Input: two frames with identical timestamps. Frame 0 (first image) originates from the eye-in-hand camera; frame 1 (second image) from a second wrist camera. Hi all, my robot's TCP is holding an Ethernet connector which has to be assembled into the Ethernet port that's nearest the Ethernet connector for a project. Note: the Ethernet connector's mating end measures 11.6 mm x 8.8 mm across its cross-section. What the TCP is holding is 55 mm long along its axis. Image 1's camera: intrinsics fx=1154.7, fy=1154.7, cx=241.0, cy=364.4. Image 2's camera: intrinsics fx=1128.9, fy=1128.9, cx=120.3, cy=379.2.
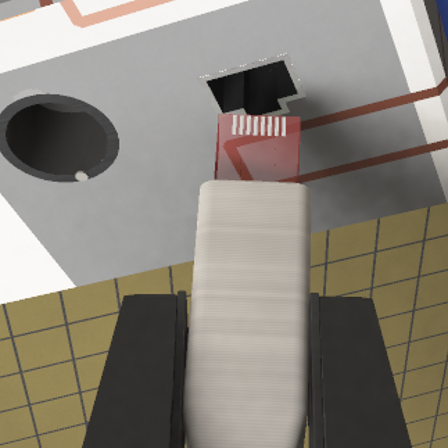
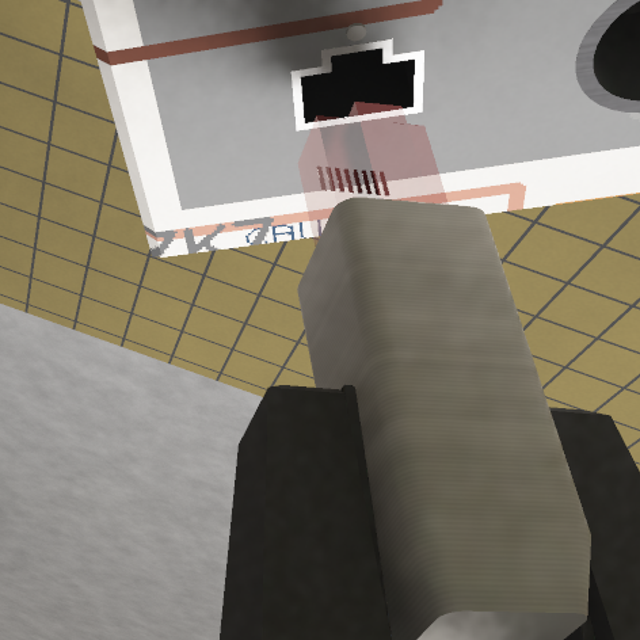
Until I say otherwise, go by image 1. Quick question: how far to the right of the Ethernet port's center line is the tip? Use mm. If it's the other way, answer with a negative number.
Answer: 1.0
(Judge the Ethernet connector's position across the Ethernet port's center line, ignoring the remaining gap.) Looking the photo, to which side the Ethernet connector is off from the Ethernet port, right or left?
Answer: Right
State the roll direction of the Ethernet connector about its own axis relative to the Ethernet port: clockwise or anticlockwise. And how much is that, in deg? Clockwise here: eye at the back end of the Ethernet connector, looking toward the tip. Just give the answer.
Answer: 20.9° clockwise
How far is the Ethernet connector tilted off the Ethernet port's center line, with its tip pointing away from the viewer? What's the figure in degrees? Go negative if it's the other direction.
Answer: -2.8
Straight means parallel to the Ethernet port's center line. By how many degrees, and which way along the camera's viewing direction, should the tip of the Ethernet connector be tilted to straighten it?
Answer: 2.8° away from the camera
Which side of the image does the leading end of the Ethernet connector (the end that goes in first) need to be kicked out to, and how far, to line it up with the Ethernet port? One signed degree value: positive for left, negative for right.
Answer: 2.1°
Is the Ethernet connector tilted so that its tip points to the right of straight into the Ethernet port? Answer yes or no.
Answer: yes
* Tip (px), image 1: (259, 129)
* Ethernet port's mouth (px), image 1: (252, 87)
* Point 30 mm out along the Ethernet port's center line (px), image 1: (251, 245)
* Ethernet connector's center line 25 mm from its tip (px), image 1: (252, 272)
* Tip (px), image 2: (359, 143)
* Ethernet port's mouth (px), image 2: (357, 91)
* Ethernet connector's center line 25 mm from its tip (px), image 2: (408, 332)
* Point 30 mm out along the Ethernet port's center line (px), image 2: (397, 315)
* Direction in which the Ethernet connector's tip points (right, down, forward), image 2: [-0.05, -0.82, 0.58]
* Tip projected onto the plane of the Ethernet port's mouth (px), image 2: (350, 87)
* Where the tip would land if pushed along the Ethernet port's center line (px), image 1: (259, 89)
